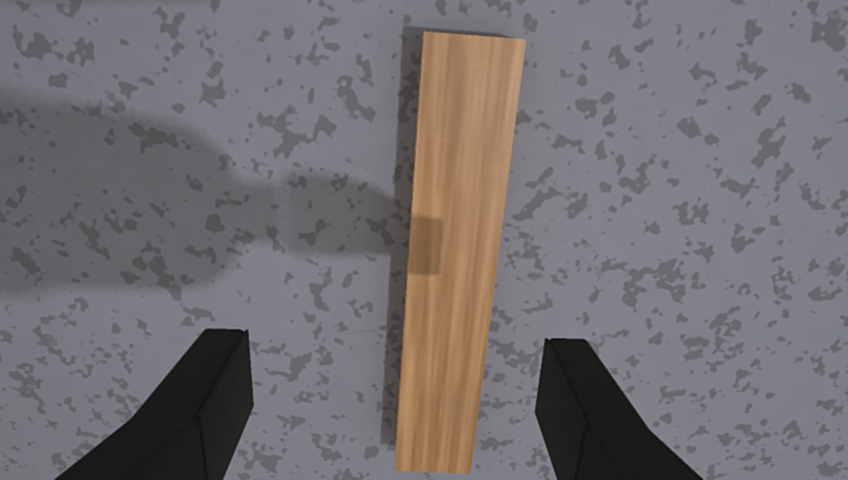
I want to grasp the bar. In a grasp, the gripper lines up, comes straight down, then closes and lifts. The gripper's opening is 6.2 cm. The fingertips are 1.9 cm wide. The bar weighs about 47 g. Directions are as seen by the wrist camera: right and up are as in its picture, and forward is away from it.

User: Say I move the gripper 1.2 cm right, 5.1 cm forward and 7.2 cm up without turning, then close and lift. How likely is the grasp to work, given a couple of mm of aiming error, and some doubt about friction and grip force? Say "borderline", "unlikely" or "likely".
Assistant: borderline

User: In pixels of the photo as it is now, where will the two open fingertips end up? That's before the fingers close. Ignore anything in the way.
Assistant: [343, 93] and [544, 102]

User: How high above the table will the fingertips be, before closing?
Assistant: 1.4 cm

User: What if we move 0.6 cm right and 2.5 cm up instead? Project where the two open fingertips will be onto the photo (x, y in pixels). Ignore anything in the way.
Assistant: [278, 251] and [565, 261]

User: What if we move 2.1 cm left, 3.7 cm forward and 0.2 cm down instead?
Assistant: [217, 345] and [437, 350]

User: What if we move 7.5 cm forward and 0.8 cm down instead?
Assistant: [318, 341] and [495, 346]

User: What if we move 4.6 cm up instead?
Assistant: [251, 153] and [539, 165]
